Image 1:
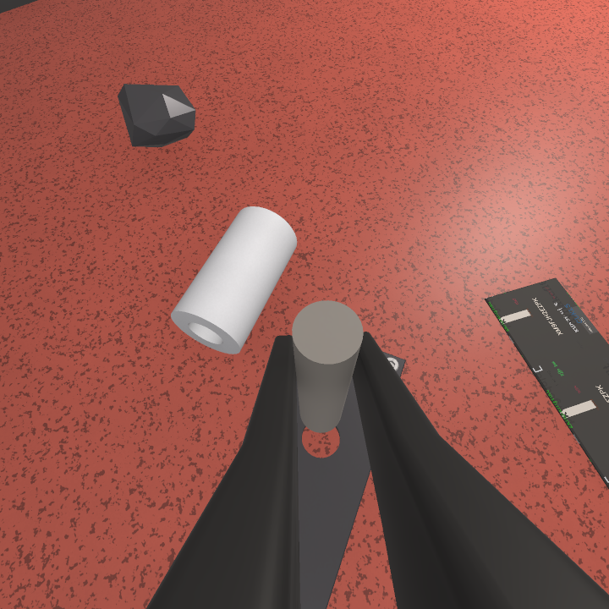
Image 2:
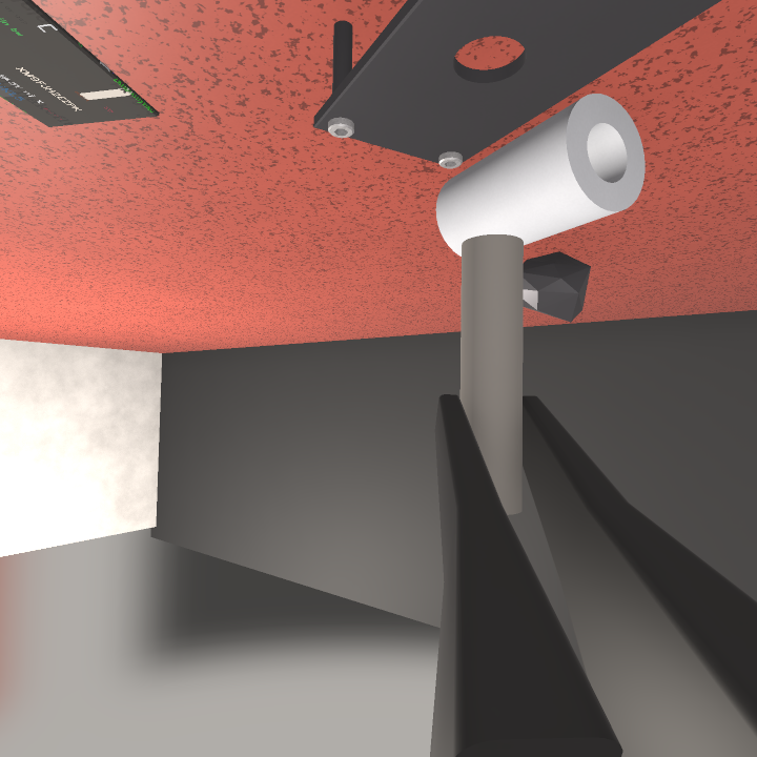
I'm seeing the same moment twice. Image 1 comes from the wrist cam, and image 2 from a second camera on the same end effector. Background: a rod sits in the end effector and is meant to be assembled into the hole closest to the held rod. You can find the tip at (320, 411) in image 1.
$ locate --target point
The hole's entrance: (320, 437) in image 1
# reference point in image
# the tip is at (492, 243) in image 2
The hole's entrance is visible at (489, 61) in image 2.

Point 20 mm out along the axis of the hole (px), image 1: (322, 425)
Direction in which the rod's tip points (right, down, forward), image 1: [0.03, 0.49, 0.87]
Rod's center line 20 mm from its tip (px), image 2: (491, 340)
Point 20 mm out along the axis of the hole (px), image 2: (488, 155)
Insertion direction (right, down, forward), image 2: [0.02, -1.00, 0.04]
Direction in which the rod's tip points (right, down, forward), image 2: [0.02, -1.00, 0.04]
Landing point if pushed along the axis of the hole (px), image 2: (493, 61)
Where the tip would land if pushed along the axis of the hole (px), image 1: (318, 437)
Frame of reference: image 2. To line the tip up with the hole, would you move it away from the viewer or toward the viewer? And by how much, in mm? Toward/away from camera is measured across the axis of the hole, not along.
0.3 mm toward
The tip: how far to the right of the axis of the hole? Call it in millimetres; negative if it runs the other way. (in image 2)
0.9
